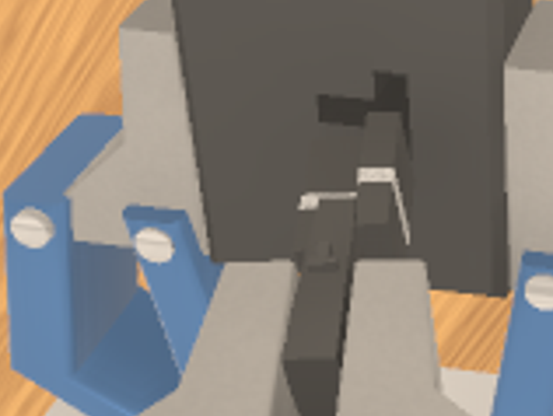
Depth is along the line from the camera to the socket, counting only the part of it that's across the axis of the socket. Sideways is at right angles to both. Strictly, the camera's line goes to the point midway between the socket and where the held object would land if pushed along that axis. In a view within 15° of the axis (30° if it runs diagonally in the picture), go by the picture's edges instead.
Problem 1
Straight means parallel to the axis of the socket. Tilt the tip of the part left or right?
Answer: Right
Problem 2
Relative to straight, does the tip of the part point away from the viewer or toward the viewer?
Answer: toward
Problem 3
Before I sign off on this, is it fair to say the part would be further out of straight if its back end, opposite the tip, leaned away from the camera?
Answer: Yes
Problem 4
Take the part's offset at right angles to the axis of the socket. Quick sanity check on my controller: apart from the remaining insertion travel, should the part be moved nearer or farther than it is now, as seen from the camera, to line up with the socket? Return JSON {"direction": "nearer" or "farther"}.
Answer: {"direction": "nearer"}
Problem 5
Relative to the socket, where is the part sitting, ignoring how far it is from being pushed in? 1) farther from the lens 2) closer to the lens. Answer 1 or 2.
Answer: 1
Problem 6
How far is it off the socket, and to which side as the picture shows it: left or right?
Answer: 2 mm to the right
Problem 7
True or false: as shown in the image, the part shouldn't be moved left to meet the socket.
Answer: False
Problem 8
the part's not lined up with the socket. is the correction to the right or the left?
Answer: to the left
